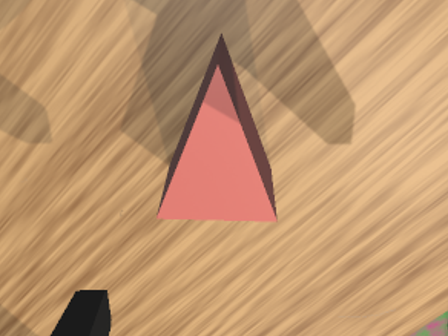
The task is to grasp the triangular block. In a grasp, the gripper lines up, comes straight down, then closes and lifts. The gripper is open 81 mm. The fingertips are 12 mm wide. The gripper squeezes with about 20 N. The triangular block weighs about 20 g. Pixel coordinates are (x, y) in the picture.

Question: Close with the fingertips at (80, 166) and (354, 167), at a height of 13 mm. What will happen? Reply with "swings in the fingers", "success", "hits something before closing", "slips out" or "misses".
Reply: success
